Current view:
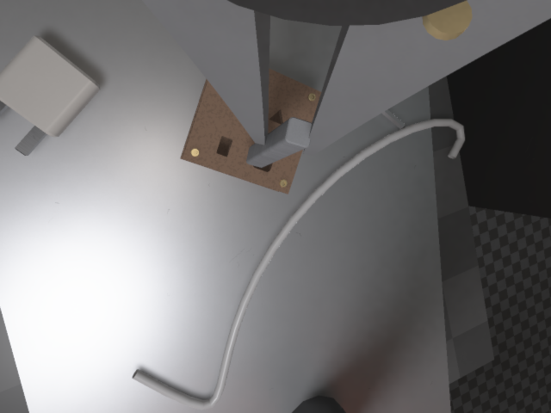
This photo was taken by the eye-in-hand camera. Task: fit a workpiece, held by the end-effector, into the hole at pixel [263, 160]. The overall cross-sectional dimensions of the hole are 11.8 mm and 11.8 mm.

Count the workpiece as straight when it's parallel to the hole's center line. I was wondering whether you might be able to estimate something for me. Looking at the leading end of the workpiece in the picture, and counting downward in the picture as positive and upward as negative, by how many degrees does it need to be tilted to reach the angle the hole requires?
-8°

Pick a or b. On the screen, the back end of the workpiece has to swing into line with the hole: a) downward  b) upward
a

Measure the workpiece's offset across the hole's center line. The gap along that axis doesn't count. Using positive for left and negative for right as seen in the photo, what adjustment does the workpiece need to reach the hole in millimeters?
-9.0 mm

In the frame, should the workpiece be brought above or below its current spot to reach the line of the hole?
Below
